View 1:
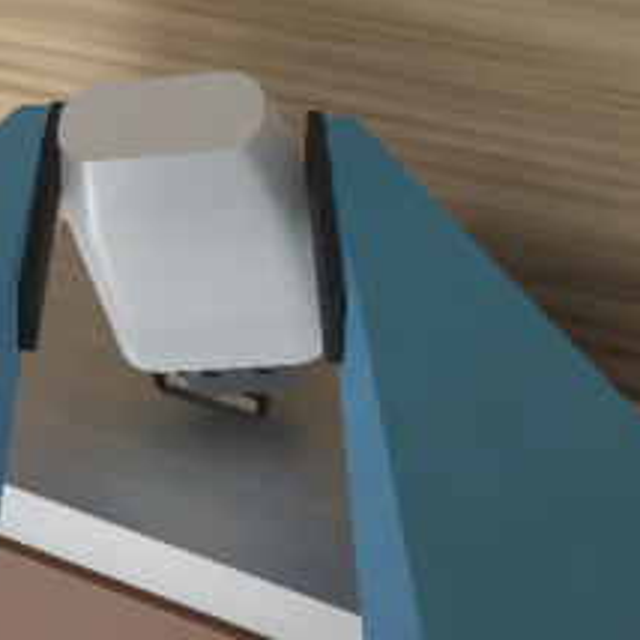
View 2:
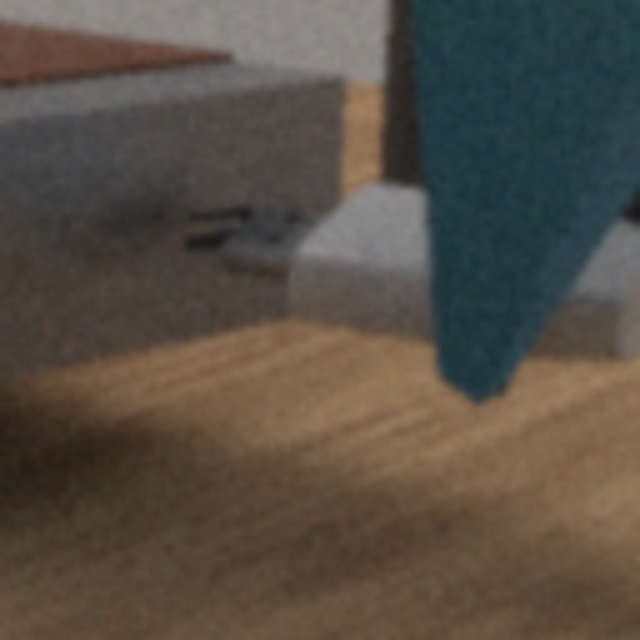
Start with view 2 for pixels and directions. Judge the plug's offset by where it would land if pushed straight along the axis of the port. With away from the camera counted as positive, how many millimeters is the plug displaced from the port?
-3 mm

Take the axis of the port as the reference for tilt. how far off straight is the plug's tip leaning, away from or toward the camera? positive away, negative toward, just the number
-12°

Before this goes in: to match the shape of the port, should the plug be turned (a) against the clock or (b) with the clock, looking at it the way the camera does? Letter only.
b

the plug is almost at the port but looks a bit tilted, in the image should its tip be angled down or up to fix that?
its tip should be angled up.
